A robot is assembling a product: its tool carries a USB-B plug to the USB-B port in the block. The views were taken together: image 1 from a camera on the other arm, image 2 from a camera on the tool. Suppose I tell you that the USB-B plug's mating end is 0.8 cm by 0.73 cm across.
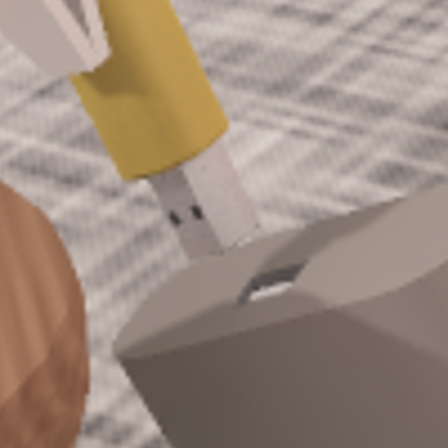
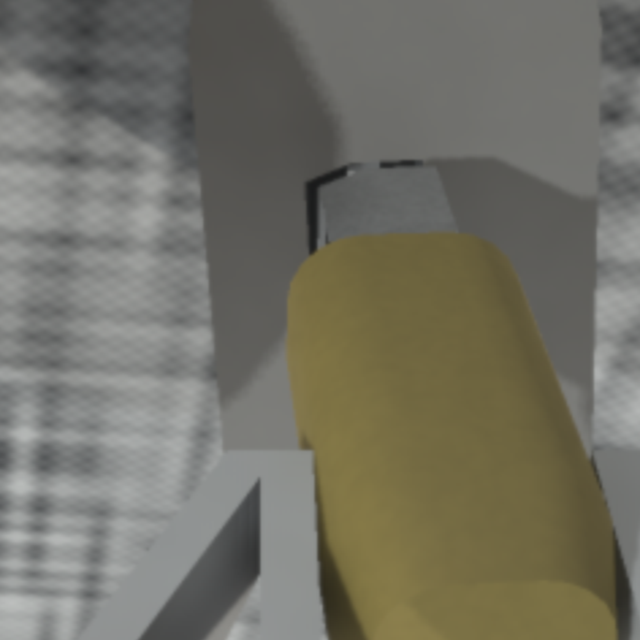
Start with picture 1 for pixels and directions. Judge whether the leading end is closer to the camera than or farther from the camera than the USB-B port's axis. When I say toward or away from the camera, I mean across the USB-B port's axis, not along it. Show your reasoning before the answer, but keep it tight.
Picture 1: leading end at (222, 243), USB-B port at (268, 285)
Picture 2: leading end at (375, 222), USB-B port at (365, 219)
Let g be the gap along the axis, d the offset away from picture 1's camera, and s the offset to the right in picture 1
s ≈ -2.3 mm
In picture 1 it looks 7.1 mm out along the axis: 0.95 g + 0.33 d = 7.1
In picture 2 it looks 0.6 mm across the axis (right is positive): 0.81 d + 0.59 s = 0.6
Solving: g = 6.6 mm, d = 2.4 mm
Final answer: farther

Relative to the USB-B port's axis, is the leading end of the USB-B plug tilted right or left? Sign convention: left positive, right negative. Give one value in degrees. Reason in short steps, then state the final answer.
Leading end at (222, 243)
30 mm back along its center line: (107, 15)
If it were straight, that would be at (96, 23)
The difference has a component of 12.9 px right
At about 8.71 px/mm, that's 12.9 / 8.71 = 1.5 mm
Its tail end leans asin(1.5 / 30) = 3° that way, so its leading end points left
Final answer: 3

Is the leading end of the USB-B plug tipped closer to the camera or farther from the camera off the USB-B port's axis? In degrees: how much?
closer, 4 degrees

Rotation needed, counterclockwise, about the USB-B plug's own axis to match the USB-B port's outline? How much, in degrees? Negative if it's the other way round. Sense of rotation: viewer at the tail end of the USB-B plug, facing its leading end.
4

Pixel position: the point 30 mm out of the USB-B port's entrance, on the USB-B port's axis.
(145, 68)

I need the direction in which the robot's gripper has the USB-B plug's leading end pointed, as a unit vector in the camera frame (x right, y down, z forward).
[0.42, 0.83, 0.37]

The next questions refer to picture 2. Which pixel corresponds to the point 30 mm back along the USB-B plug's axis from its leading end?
(452, 518)

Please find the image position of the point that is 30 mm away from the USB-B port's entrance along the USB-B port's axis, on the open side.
(384, 495)

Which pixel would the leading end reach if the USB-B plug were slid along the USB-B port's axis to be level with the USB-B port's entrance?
(371, 174)

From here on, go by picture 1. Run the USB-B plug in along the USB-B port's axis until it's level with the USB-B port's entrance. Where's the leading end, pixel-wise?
(248, 289)

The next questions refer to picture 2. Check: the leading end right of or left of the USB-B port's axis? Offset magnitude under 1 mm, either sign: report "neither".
neither

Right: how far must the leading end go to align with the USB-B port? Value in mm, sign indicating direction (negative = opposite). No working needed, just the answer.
-0.6
